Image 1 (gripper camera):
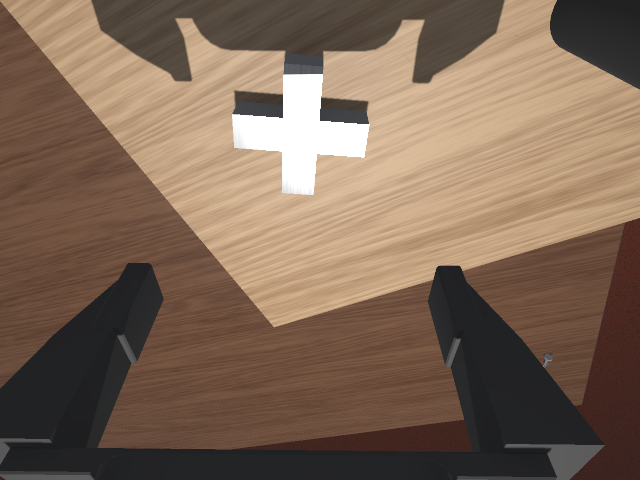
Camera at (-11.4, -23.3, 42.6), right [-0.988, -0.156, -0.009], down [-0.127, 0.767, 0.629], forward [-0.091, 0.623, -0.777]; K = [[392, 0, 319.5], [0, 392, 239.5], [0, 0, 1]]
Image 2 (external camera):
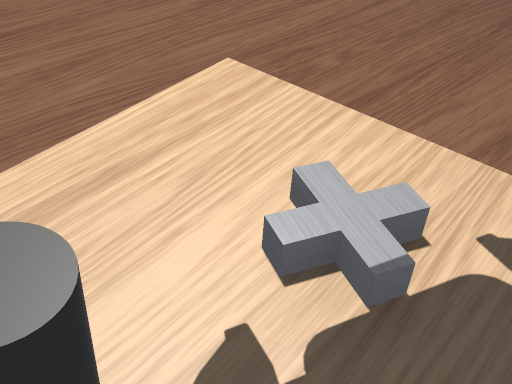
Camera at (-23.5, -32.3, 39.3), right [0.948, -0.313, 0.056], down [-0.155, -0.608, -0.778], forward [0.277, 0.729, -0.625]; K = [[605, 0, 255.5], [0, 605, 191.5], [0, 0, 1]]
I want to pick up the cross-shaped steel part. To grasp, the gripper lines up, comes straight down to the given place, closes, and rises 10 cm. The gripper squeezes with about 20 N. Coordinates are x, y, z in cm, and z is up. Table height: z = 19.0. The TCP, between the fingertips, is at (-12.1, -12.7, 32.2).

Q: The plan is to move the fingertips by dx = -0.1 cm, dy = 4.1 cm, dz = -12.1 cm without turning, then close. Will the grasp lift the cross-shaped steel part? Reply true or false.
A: false

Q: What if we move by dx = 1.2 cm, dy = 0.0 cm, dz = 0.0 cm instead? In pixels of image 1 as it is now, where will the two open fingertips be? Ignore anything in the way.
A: (126, 278) and (401, 280)

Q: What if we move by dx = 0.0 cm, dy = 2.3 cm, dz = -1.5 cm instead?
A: (174, 294) and (406, 297)
